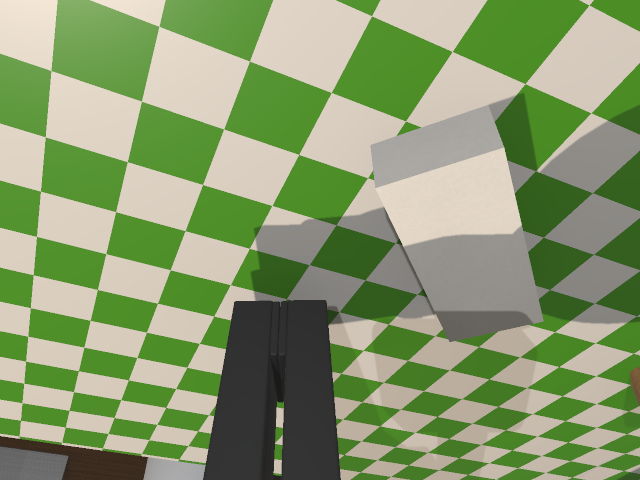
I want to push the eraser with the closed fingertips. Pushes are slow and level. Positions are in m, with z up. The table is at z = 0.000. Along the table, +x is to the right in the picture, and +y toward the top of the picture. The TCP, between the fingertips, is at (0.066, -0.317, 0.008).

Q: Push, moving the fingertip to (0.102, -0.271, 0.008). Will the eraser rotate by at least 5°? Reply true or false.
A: true

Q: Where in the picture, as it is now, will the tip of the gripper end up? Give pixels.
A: (457, 194)

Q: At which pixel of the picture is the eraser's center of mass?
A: (465, 242)
